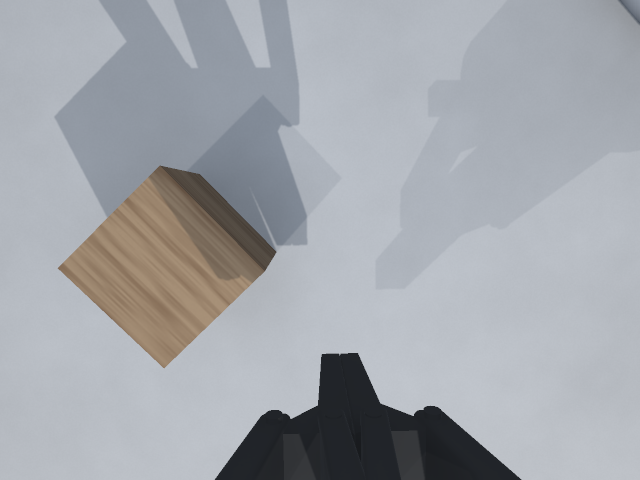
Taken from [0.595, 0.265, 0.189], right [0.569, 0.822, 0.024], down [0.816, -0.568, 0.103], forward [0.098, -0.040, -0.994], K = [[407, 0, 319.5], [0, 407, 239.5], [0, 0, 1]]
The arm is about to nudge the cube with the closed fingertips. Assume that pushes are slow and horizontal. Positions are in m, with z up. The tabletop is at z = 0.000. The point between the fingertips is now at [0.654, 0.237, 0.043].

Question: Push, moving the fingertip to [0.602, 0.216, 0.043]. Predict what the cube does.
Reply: It slides along with almost no turn.

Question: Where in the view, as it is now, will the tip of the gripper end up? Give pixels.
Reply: [211, 290]

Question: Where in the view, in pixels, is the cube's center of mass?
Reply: [184, 258]

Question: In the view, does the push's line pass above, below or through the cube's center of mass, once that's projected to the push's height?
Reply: Through it

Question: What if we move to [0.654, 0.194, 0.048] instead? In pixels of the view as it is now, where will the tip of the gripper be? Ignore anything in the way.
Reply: [243, 443]

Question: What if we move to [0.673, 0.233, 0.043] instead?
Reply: [357, 416]
